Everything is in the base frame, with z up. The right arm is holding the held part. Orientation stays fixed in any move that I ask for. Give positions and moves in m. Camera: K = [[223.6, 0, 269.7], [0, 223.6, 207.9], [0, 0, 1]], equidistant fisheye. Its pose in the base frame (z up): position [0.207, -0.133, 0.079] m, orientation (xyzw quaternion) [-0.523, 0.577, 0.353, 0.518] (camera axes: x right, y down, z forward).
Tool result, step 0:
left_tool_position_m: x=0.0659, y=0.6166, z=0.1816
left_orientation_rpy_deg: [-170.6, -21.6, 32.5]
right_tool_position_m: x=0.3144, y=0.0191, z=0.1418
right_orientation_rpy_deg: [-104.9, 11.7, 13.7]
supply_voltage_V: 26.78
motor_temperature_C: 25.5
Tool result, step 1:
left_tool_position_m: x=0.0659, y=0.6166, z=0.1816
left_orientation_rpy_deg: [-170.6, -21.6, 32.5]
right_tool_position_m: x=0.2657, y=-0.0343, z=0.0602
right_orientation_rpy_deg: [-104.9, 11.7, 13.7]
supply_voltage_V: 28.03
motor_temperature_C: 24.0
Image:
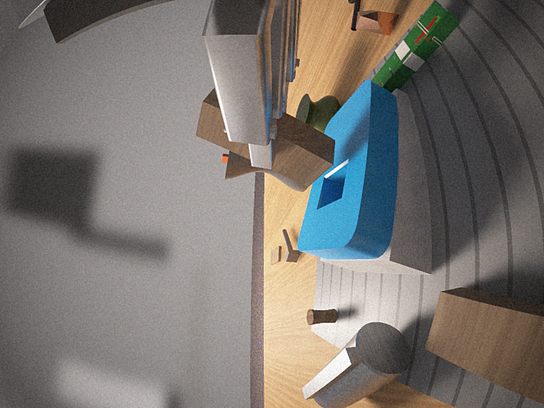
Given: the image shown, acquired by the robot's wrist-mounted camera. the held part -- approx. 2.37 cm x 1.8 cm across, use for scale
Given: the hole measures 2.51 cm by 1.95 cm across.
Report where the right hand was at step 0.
x=0.3144, y=0.0191, z=0.1418
